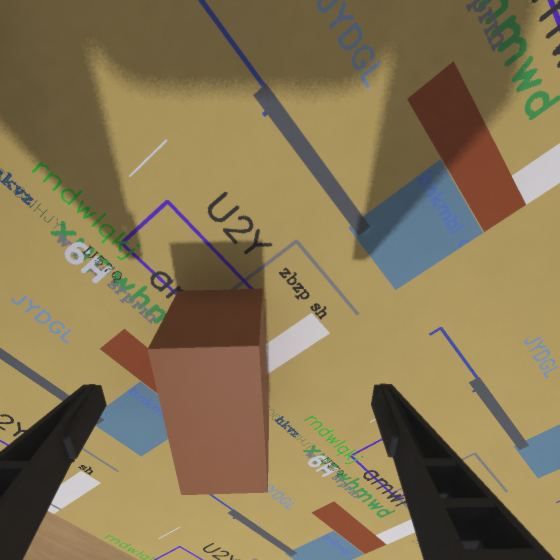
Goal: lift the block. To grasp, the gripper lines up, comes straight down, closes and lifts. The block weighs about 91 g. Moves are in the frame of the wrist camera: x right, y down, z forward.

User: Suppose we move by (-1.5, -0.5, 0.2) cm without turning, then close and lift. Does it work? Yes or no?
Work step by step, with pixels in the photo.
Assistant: Open fingertips: (57, 377) and (319, 376)
Their height above the table: 4.6 cm
Way in: clear.
Between the pads: nothing. They close 0.7 cm short of it.
Answer: No
